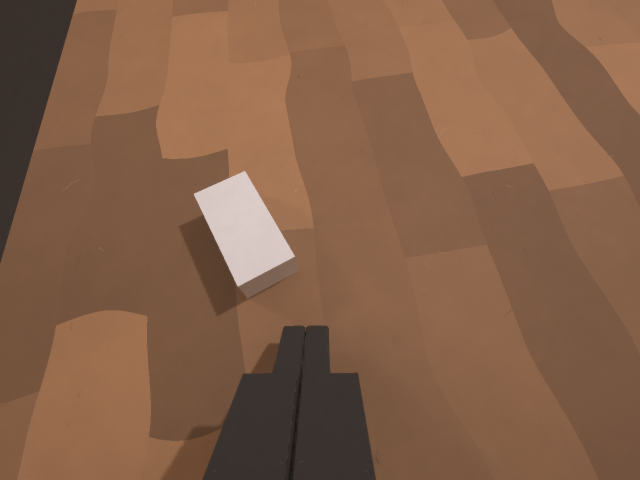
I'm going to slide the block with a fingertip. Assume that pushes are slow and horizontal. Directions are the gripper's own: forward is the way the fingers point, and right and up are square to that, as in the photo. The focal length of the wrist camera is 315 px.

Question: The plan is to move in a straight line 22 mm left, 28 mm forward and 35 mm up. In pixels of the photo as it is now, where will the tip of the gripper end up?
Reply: (271, 267)

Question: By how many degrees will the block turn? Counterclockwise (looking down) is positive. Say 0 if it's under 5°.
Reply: 0

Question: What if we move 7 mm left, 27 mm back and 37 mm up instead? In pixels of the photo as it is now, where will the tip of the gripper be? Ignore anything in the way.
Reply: (284, 302)

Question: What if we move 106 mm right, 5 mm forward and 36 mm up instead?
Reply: (509, 276)
